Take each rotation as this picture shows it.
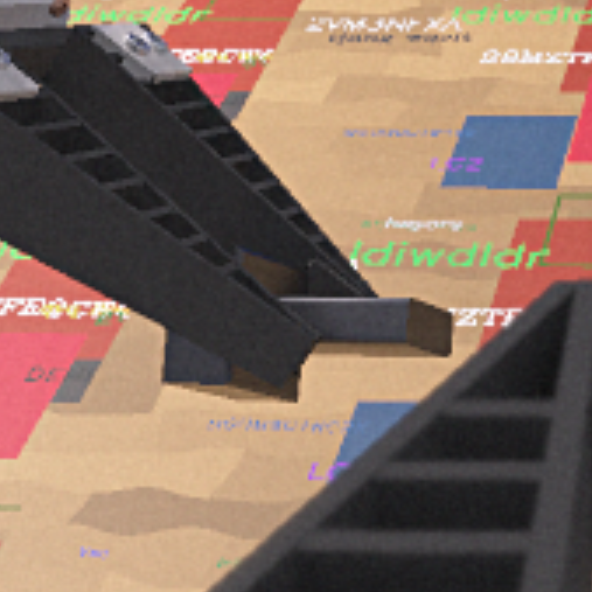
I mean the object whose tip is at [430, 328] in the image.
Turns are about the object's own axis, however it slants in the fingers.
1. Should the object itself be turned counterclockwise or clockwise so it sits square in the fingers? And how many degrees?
19 deg counterclockwise
